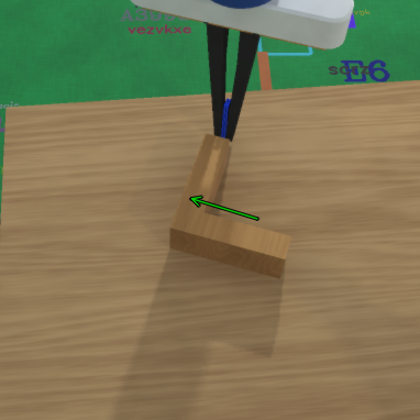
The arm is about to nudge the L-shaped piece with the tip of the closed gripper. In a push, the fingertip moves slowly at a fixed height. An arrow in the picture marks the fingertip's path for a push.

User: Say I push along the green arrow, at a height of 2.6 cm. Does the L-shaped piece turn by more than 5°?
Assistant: No

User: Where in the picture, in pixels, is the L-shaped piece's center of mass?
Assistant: [217, 214]
